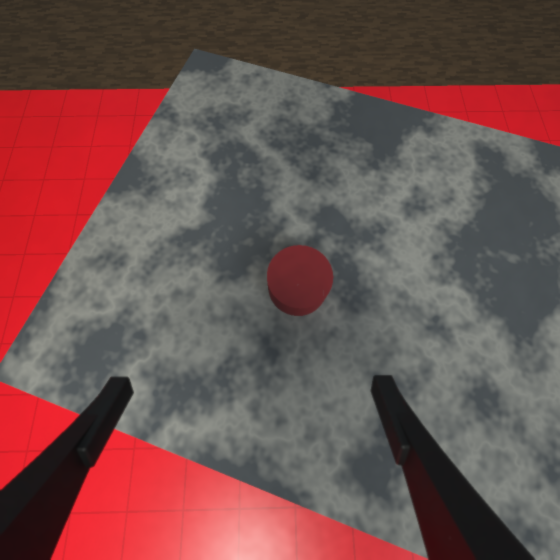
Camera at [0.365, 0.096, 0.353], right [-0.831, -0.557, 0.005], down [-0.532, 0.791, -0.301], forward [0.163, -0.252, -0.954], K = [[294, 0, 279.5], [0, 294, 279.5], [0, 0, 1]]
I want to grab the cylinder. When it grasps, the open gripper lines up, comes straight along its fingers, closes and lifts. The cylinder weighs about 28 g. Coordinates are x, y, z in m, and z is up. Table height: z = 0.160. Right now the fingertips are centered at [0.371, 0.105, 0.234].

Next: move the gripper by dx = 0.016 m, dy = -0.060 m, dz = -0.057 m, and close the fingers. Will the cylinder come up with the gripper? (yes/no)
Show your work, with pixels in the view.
Open fingertips: [221, 281] and [367, 281]
Their height above the table: 0.017 m
Way in: clear.
The fingers overlap it by 0.014 m from their tips.
Width at the pads: 0.039 m
Once gripped, the pads press on it head-on.
Weight: about 28 g
Center of mass: [298, 281]
The pads can hold that.
Answer: yes

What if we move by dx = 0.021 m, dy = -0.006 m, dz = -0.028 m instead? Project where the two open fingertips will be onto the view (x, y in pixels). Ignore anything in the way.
[136, 347] and [322, 346]

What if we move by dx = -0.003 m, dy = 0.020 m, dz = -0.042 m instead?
[148, 421] and [332, 420]

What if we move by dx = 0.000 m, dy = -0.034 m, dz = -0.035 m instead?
[208, 324] and [382, 323]

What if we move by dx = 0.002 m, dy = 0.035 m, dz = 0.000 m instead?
[59, 470] and [319, 468]

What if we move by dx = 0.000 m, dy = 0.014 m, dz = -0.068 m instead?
[170, 401] and [325, 400]

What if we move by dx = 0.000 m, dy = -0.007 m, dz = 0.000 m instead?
[145, 369] and [380, 368]

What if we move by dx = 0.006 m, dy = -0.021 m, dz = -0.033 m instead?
[182, 337] and [360, 336]
